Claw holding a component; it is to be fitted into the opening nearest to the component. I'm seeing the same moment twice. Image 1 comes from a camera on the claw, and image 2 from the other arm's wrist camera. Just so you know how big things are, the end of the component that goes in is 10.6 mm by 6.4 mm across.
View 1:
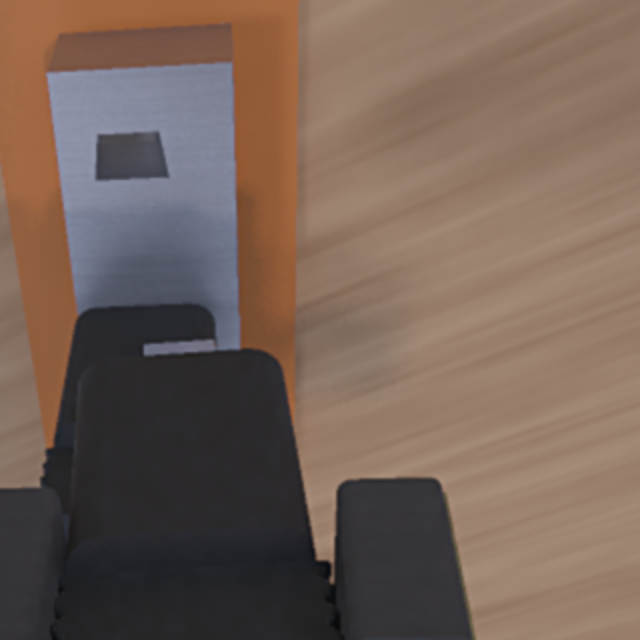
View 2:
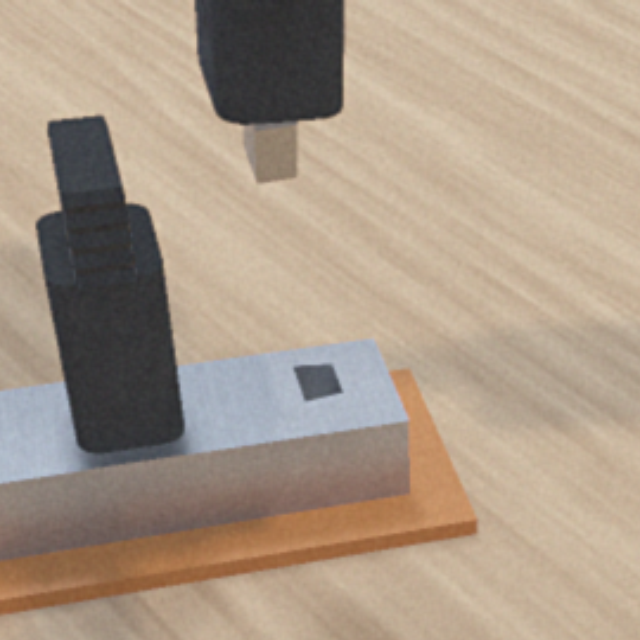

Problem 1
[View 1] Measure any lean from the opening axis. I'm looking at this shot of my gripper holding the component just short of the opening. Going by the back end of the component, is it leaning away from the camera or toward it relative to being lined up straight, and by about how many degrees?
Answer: Toward the camera, 3°

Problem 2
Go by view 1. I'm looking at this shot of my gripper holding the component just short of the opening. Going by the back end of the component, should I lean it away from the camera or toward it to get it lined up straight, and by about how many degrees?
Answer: Away from the camera, 3°

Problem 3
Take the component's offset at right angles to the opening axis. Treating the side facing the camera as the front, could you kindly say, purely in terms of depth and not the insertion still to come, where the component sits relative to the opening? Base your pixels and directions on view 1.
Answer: Behind it

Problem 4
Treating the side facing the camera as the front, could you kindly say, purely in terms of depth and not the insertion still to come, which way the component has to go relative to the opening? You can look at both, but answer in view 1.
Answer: Toward the front

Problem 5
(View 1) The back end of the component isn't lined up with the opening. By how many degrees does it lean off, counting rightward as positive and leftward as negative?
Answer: +3°

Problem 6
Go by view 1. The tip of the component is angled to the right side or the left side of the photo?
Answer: It is angled to the left side.

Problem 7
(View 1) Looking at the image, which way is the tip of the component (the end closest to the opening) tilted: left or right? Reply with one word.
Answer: left

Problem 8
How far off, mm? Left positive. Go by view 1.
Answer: -10 mm
